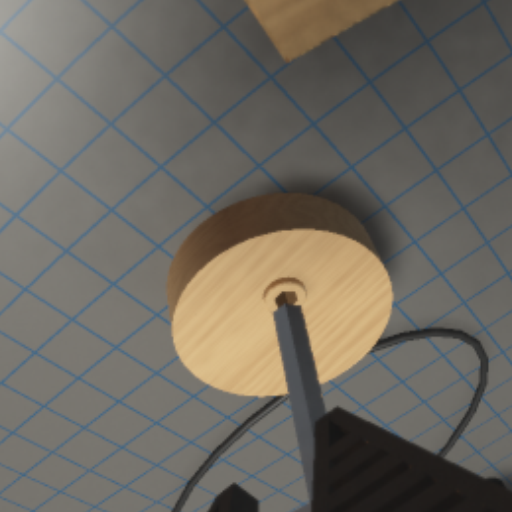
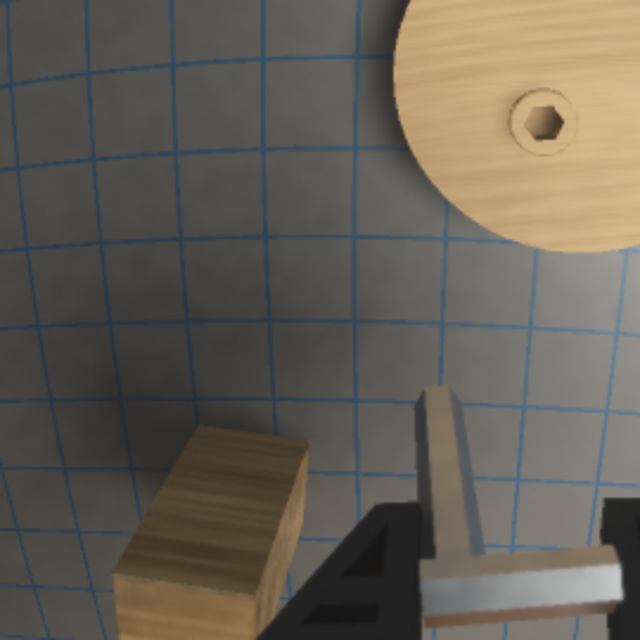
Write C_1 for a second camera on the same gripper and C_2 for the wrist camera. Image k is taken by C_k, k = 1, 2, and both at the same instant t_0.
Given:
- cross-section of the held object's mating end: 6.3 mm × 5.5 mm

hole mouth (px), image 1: x=286, y=299
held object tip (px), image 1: x=288, y=313
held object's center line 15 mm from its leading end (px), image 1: x=301, y=375
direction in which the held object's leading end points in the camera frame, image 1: [-0.14, -0.77, 0.62]
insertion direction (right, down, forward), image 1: [-0.20, -0.73, 0.65]
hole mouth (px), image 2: x=544, y=123
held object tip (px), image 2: x=437, y=403
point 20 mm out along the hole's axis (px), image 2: x=554, y=136
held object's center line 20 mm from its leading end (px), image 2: x=444, y=475
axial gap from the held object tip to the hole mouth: 42.2 mm
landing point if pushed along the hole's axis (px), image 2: x=447, y=306
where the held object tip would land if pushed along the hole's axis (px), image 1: x=248, y=191

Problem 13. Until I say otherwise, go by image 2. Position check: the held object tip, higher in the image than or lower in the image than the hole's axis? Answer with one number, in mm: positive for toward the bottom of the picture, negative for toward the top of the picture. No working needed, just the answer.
+32.7

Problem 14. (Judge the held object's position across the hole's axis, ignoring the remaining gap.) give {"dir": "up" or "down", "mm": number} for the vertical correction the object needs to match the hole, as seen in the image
{"dir": "up", "mm": 32.7}

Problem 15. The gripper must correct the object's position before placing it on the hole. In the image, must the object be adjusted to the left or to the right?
To the right

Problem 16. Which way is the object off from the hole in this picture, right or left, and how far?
Left, 16.4 mm

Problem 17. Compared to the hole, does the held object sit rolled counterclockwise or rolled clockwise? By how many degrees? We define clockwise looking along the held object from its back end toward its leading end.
4° clockwise

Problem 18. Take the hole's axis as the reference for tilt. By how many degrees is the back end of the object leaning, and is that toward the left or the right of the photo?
5°, toward the right.

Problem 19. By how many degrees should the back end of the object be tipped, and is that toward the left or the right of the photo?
5°, toward the left.

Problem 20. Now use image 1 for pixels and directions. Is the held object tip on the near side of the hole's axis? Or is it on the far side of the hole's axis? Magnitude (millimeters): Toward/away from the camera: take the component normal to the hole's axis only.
36.6 mm to the near side

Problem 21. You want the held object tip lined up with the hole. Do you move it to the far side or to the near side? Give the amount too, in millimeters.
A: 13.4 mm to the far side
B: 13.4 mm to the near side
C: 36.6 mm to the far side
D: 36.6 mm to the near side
C
